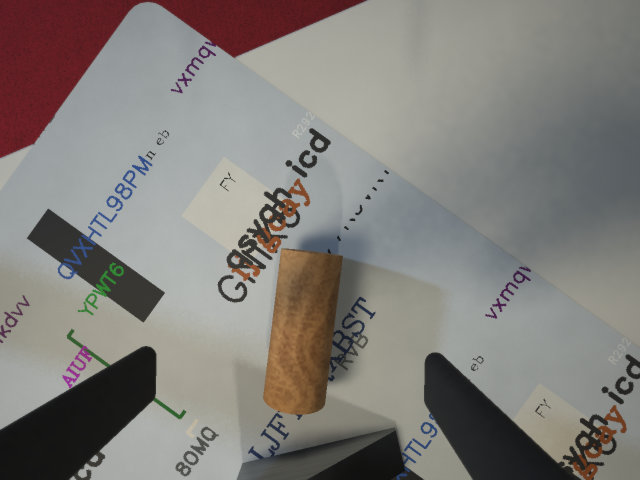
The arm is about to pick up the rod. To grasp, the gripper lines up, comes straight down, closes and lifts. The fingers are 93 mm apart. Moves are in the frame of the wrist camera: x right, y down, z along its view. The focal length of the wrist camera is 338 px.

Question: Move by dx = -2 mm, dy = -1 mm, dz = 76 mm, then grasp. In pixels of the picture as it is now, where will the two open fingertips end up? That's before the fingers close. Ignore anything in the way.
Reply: (217, 320) and (379, 324)

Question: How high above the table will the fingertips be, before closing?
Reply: 8 mm

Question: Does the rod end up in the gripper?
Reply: Yes.
